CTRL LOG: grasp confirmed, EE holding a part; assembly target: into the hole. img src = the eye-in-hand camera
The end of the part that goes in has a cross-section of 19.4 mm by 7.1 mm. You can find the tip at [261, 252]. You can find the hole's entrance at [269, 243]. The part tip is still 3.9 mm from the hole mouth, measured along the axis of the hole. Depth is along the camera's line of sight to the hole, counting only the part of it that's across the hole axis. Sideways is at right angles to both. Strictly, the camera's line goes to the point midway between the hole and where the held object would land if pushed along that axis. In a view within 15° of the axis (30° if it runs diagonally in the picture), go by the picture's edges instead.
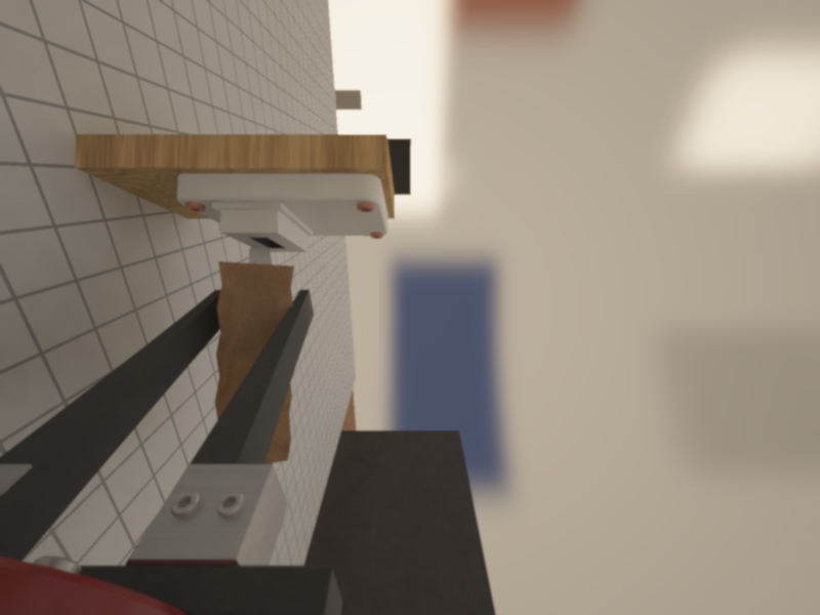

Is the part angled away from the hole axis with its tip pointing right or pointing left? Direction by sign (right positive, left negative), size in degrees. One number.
0

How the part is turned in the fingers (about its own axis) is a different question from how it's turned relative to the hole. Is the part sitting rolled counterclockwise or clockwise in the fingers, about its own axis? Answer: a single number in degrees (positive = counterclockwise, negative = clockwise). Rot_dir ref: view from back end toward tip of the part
-22

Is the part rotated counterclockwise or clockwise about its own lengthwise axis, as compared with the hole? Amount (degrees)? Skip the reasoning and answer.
Clockwise, 22°

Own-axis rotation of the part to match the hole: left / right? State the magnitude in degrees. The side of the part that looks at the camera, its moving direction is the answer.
Left, 22°

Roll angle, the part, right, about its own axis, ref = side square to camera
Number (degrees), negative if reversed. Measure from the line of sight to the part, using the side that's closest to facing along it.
-4

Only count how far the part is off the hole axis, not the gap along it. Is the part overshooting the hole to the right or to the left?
left

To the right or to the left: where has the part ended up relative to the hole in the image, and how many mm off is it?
To the left, 3 mm
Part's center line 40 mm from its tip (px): [259, 349]
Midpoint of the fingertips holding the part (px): [267, 300]
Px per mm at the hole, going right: 2.6
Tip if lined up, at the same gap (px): [268, 252]
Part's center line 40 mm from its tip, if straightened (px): [259, 349]
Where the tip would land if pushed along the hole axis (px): [261, 243]
